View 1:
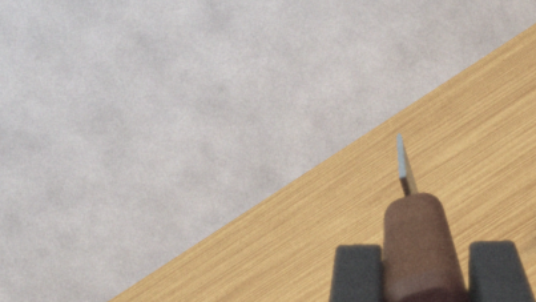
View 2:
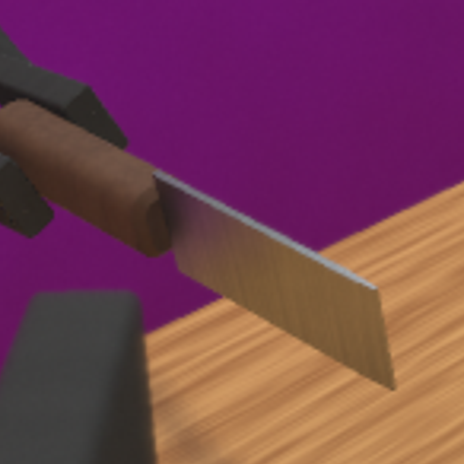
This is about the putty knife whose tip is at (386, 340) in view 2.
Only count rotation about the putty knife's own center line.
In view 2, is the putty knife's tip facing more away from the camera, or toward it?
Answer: Toward
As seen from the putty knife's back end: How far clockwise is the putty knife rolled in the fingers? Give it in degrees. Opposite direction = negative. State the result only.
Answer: -16
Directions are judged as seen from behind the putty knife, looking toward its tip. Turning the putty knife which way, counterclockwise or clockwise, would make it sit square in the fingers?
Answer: Clockwise
